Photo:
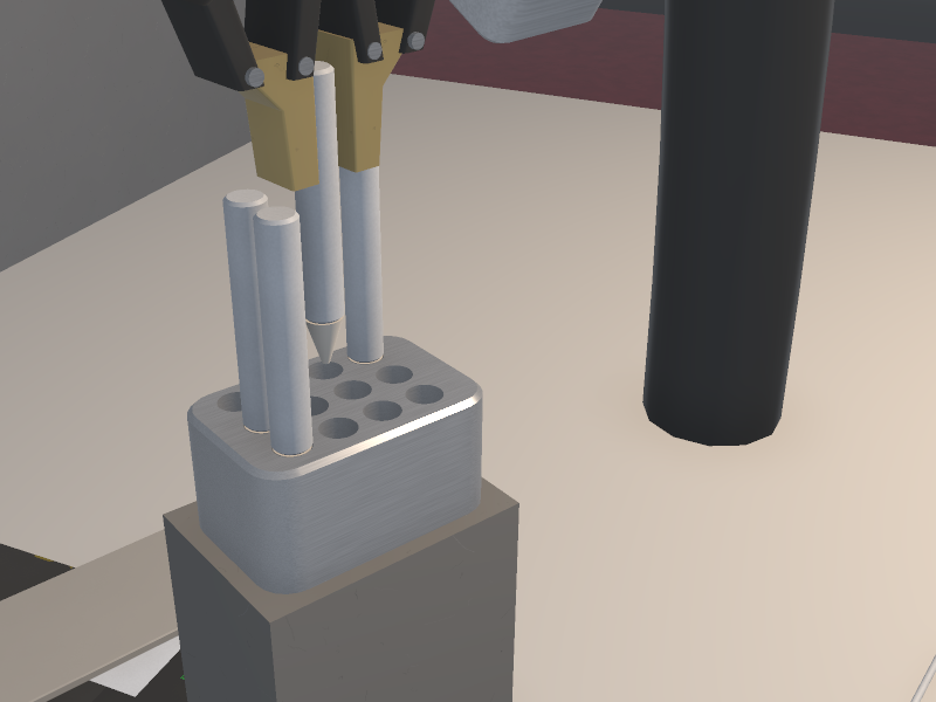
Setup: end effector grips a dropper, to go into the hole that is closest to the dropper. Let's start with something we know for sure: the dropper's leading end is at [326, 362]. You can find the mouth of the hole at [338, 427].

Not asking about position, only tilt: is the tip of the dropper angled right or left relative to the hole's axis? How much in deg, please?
0°
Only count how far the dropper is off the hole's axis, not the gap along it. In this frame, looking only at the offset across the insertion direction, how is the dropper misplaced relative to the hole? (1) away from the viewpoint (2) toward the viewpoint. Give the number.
1
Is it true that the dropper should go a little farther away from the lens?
No
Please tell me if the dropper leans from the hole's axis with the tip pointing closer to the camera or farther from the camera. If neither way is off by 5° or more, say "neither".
neither
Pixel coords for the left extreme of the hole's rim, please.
[318, 429]
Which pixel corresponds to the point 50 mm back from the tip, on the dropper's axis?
[317, 202]
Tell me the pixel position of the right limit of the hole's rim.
[358, 426]
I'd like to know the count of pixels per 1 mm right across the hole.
3.4
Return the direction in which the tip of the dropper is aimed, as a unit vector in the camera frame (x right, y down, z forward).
[-0.01, 0.88, 0.47]
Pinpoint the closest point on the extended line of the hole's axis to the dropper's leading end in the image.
[335, 367]
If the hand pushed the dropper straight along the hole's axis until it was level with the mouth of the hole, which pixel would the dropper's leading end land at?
[329, 421]
